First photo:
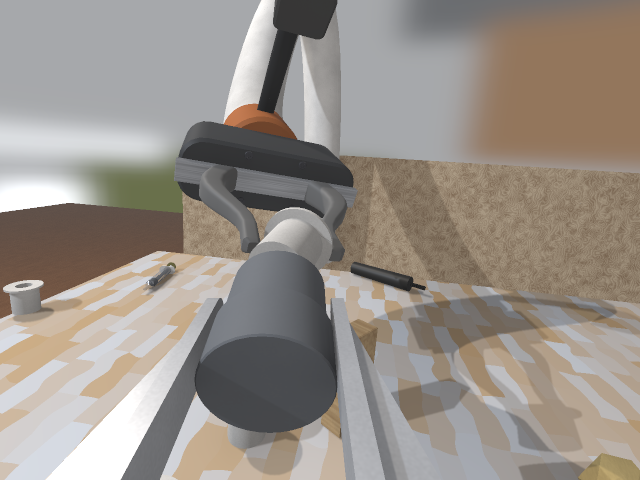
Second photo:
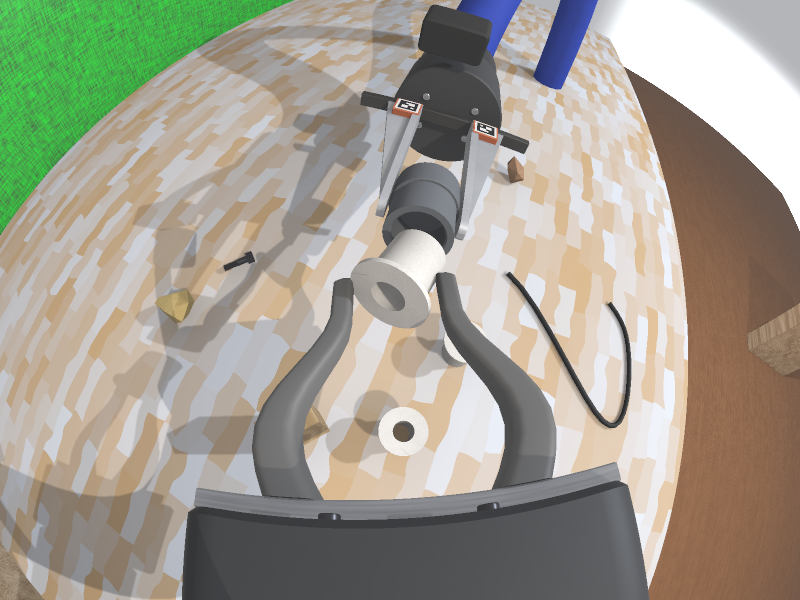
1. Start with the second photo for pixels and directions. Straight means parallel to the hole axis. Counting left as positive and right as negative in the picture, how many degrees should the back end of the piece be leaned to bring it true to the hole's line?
-17°

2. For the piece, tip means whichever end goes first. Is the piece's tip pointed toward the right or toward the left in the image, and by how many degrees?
Toward the right, 17°

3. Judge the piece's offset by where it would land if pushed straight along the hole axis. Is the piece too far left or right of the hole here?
right

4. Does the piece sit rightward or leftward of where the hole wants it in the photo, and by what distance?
Rightward, 2.1 mm

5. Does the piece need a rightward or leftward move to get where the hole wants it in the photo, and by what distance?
Leftward, 2.1 mm
